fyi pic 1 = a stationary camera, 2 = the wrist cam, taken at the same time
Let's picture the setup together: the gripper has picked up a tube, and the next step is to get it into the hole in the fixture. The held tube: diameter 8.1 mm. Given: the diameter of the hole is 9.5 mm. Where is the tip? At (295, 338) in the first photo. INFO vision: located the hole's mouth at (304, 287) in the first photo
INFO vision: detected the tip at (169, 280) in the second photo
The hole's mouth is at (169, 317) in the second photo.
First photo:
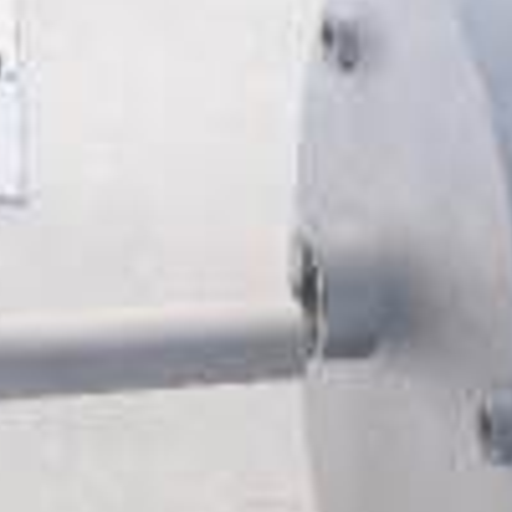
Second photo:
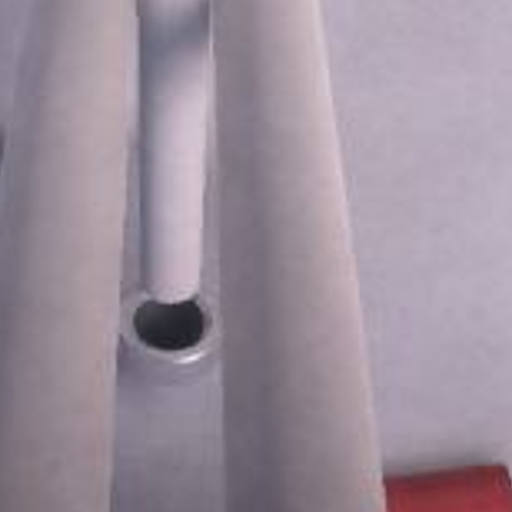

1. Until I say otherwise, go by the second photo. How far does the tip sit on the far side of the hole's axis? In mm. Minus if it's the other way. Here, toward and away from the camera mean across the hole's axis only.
6.4
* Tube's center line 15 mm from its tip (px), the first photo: (147, 349)
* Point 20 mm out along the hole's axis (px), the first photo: (103, 302)
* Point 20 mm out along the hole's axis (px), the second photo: (173, 221)
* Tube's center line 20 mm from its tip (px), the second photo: (171, 185)
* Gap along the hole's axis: 0.3 mm
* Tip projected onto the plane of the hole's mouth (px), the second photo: (169, 281)
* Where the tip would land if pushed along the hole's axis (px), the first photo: (298, 338)
